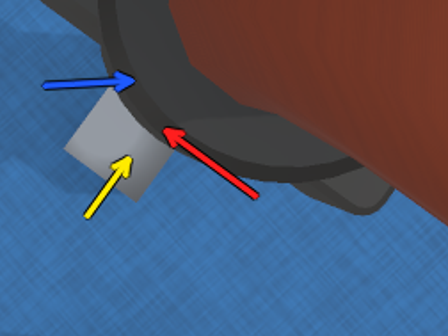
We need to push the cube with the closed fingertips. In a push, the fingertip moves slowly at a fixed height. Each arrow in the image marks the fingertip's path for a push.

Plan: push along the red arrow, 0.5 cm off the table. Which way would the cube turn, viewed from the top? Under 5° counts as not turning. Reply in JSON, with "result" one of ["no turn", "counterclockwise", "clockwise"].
{"result": "counterclockwise"}

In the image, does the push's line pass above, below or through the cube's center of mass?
Above it

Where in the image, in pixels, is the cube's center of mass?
(125, 137)

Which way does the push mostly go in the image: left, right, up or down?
left
